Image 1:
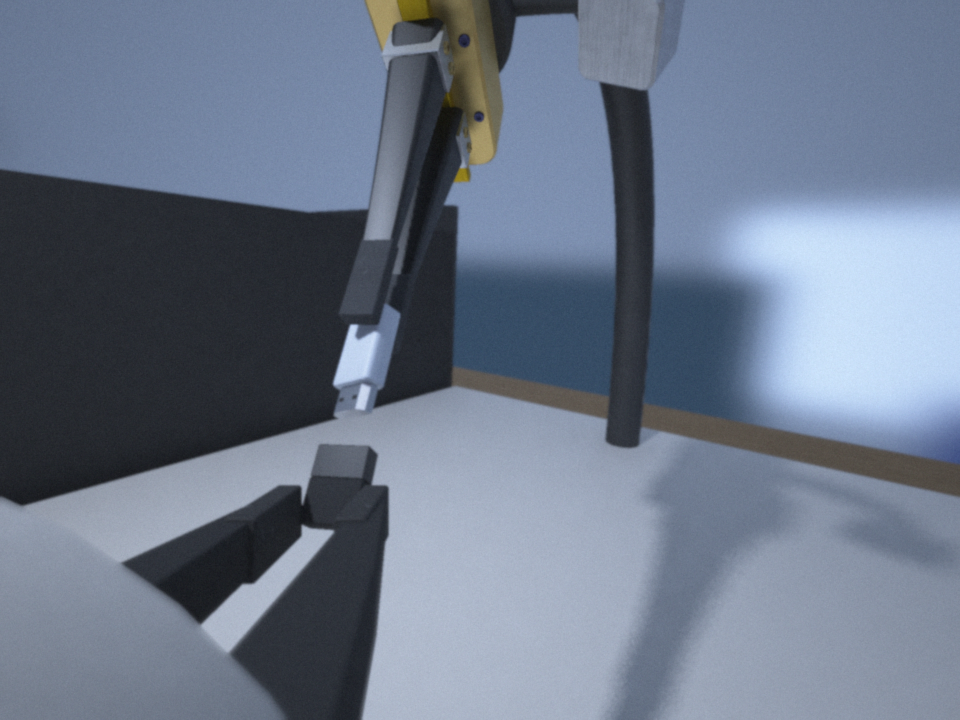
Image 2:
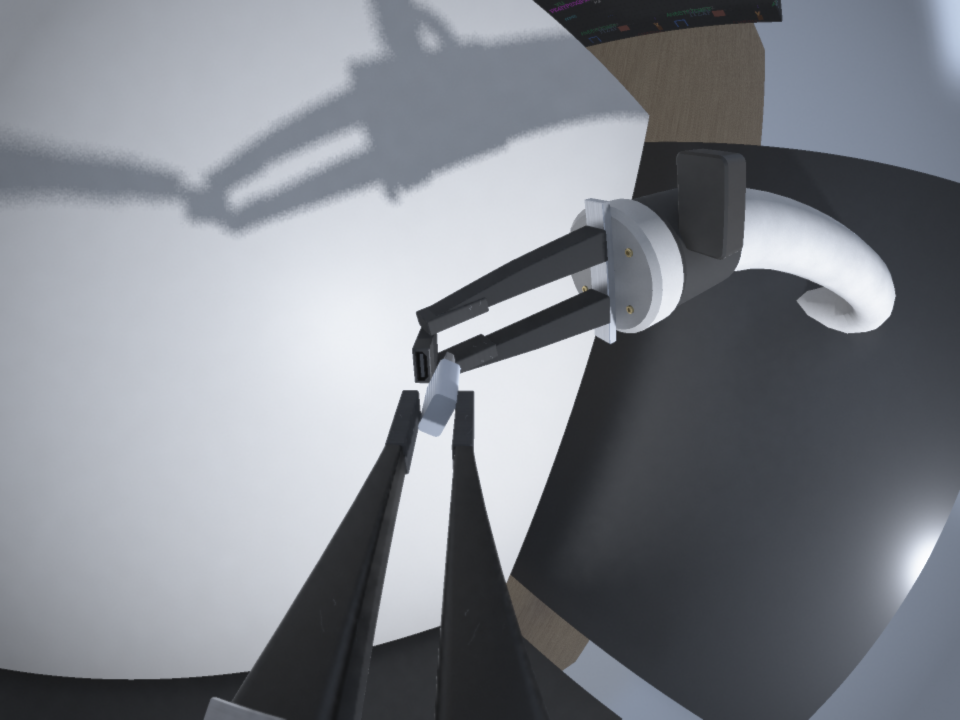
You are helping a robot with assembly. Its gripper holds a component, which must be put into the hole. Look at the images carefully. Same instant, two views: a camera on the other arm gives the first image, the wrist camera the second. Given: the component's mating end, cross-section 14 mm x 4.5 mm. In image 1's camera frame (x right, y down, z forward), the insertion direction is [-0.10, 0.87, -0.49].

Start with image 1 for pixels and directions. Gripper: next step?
Tilt the component's rear end 3° further from the camera, pivoting on its tip. Roll it 26° anticlockwise, as seen from its rear end. Shift the component 2.1 mm to the right and 11.2 mm further from the camera. Then guide it straight in.
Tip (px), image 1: x=350, y=414
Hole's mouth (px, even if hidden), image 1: x=348, y=448
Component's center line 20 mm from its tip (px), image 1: x=365, y=355
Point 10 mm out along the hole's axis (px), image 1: x=356, y=419
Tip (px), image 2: x=445, y=367
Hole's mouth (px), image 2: x=421, y=366
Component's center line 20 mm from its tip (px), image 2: x=440, y=392
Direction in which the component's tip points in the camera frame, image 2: [0.00, -0.43, 0.90]
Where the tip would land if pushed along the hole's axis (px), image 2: x=446, y=359
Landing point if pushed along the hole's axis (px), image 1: x=344, y=436
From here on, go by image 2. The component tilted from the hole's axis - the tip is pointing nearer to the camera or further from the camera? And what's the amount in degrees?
3° further
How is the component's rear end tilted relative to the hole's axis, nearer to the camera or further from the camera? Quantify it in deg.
3° nearer
